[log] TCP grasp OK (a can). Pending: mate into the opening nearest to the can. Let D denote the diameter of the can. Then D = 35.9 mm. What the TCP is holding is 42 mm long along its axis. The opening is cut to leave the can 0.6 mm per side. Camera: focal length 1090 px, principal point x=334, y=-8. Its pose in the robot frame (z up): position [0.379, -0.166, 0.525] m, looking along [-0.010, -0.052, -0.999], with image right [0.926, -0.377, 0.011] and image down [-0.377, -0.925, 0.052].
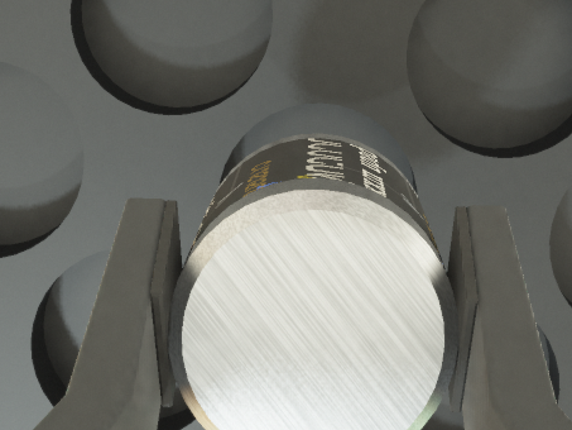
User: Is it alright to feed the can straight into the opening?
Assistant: Yes. It's lined up and straight, so slide it straight in.
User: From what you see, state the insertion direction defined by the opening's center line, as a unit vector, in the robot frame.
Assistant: [0.00, 0.00, -1.00]
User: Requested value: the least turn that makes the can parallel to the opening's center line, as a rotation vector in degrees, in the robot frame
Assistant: [0, 0, 0]
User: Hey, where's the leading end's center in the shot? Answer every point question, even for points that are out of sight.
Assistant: x=315, y=242
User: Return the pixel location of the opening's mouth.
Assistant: x=317, y=202
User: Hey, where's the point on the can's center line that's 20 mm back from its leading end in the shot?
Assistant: x=314, y=282
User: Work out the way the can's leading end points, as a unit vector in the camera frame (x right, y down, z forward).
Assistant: [-0.01, -0.05, 1.00]
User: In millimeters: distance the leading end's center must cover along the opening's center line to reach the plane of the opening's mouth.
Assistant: Hard to tell from nearly end-on: about 24 to 46 mm. A look from the side would help.
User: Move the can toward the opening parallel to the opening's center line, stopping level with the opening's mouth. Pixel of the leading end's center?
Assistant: x=316, y=200
